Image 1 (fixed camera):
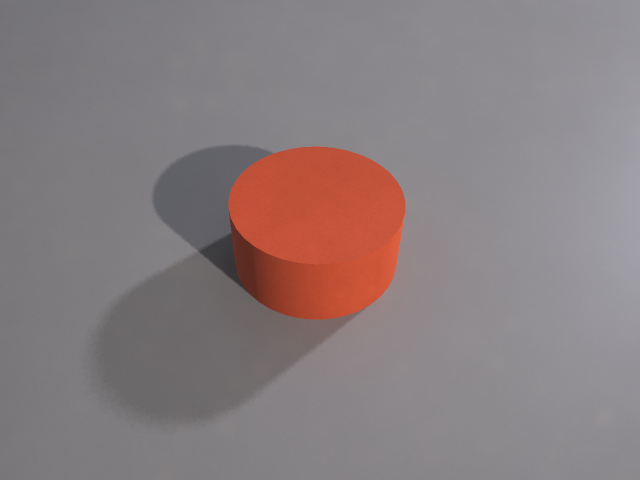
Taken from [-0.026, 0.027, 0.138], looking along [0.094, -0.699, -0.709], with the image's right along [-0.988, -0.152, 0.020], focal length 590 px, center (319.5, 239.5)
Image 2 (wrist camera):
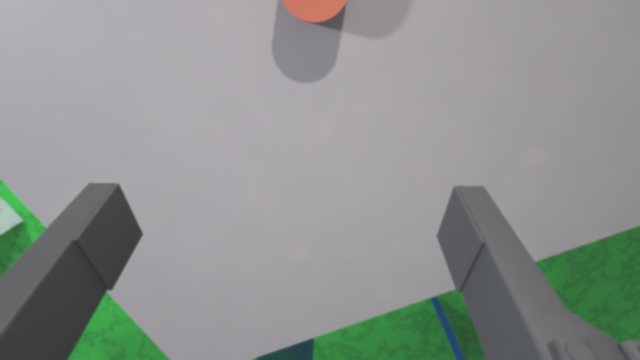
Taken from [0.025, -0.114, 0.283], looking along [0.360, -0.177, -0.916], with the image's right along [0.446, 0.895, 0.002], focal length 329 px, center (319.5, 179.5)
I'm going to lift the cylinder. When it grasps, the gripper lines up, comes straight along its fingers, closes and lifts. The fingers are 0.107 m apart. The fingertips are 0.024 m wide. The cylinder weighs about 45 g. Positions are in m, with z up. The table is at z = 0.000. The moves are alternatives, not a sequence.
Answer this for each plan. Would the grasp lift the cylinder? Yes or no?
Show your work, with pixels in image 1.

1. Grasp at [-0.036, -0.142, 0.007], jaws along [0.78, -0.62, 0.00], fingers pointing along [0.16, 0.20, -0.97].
Open fingertips: [311, 108] and [543, 252]
Their height above the table: 0.007 m
Way in: clear.
Between the pads: nothing. They close 0.012 m to the side of it.
Answer: No

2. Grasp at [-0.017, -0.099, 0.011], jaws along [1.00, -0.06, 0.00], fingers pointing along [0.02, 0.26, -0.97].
Open fingertips: [178, 213] and [526, 271]
Their height above the table: 0.011 m
Way in: clear.
The fingers overlap it by 0.017 m from their tips.
Width at the pads: 0.051 m
Once gripped, the pads press on it head-on.
Weight: about 45 g
Center of mass: [316, 228]
The pads can hold that.
Answer: Yes

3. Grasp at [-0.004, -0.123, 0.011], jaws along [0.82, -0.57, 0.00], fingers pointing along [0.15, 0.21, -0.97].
Open fingertips: [212, 122] and [448, 271]
Their height above the table: 0.011 m
Way in: clear.
The fingers overlap it by 0.016 m from their tips.
Width at the pads: 0.049 m
Once gripped, the pads press on it about 10° from head-on.
Weight: about 45 g
Center of mass: [316, 228]
The pads can hold that.
Answer: Yes

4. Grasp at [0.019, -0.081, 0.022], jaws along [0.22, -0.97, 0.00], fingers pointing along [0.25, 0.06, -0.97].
Open fingertips: [217, 131] and [193, 425]
Their height above the table: 0.022 m
Way in: clear.
The fingers overlap it by 0.006 m from their tips.
They only catch its edge, so the first finger pushes it aside.
Answer: No

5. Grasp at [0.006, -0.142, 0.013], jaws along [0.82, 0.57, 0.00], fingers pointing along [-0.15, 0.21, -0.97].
Open fingertips: [147, 184] and [424, 110]
Their height above the table: 0.013 m
Way in: clear.
Between the pads: nothing. They close 0.003 m to the side of it.
Answer: No

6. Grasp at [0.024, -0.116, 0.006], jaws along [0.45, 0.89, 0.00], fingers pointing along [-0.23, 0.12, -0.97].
Open fingertips: [102, 300] and [322, 127]
Their height above the table: 0.006 m
Way in: clear.
The fingers overlap it by 0.011 m from their tips.
They only catch its edge, so the first finger pushes it aside.
Answer: No

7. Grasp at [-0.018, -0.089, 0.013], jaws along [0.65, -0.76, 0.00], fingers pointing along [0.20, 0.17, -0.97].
Open fingertips: [259, 162] and [471, 406]
Their height above the table: 0.013 m
Way in: clear.
The fingers overlap it by 0.014 m from their tips.
Width at the pads: 0.051 m
Once gripped, the pads press on it head-on.
Weight: about 45 g
Center of mass: [316, 228]
The pads can hold that.
Answer: Yes

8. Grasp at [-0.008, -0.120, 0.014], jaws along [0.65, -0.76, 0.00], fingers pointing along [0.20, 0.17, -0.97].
Open fingertips: [251, 107] and [434, 295]
Their height above the table: 0.014 m
Way in: clear.
The fingers overlap it by 0.013 m from their tips.
Width at the pads: 0.051 m
Once gripped, the pads press on it about 5° from head-on.
Weight: about 45 g
Center of mass: [316, 228]
The pads can hold that.
Answer: Yes
